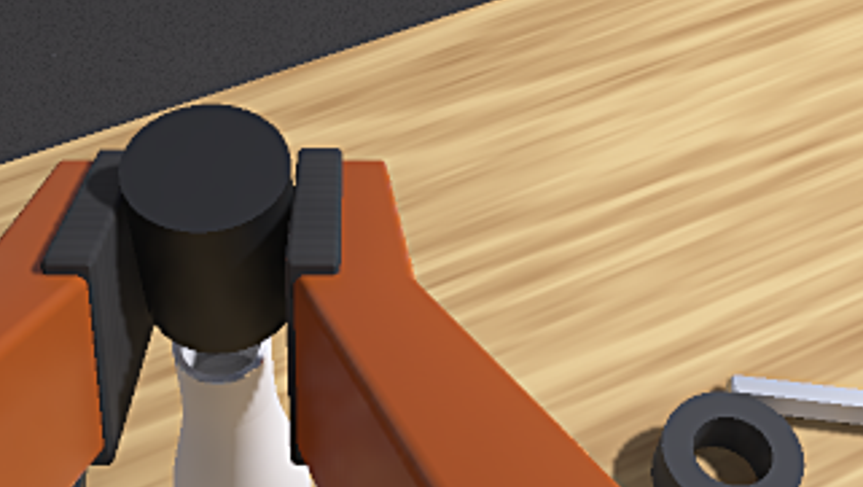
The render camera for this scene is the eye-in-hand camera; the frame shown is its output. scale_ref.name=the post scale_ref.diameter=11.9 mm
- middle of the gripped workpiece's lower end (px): [222, 291]
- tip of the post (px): [220, 341]
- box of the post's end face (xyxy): [171, 301, 269, 383]
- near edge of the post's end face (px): [226, 382]
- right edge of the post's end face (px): [269, 334]
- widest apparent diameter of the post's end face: 99 px
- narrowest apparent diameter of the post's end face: 81 px
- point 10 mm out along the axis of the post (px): [213, 292]
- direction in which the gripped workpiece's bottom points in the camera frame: [0.02, 0.62, 0.79]
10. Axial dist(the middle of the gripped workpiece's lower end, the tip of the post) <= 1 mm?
no
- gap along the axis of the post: 15.3 mm
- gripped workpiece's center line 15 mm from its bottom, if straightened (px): [210, 203]
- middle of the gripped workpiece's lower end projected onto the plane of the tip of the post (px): [233, 368]
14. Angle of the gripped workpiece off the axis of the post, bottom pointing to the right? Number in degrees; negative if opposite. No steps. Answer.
0
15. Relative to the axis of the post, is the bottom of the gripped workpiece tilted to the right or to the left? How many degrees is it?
0°
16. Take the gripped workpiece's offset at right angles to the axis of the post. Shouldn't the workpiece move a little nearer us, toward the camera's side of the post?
No
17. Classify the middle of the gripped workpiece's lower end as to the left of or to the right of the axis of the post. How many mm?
1.0 mm right
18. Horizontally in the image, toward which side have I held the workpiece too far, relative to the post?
The right.
